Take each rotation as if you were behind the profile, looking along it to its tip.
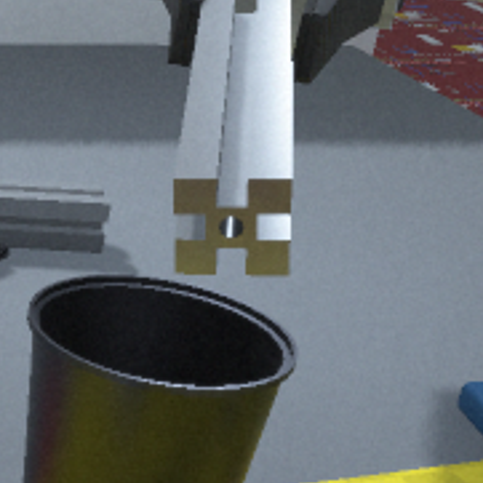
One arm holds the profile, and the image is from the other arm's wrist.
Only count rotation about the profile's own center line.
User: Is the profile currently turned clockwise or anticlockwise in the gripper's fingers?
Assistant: clockwise
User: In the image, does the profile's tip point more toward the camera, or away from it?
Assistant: toward
